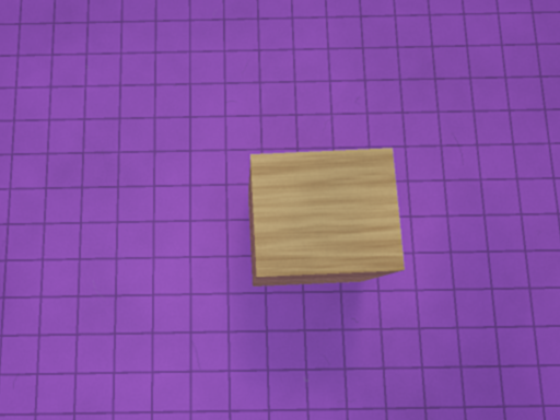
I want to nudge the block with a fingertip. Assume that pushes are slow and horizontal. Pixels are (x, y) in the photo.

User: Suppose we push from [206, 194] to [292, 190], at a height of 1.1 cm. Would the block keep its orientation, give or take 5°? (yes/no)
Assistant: no
